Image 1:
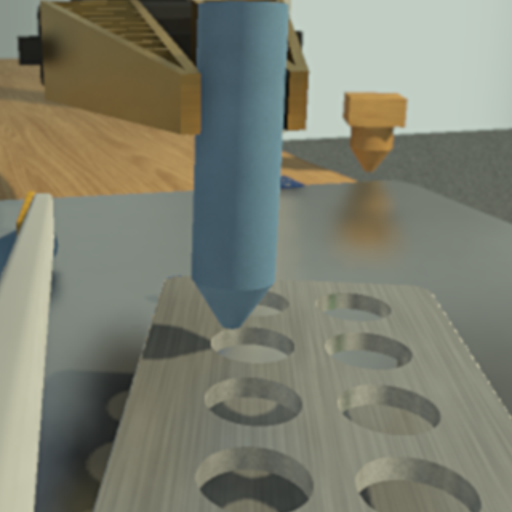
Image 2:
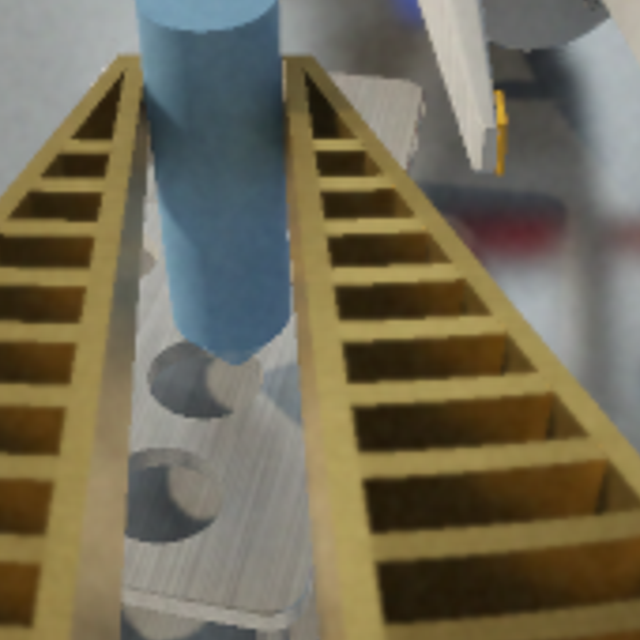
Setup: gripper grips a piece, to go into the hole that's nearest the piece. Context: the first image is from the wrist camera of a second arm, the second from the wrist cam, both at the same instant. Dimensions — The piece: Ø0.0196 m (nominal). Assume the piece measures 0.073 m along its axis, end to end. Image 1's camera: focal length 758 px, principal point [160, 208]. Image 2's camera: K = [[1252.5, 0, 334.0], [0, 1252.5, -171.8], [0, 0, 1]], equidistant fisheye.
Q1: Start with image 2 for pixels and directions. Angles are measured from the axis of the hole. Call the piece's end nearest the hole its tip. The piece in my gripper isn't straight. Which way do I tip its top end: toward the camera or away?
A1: Away from the camera.
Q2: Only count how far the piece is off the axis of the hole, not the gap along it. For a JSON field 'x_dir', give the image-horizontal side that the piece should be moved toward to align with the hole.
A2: left
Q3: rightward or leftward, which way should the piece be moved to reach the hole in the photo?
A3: leftward
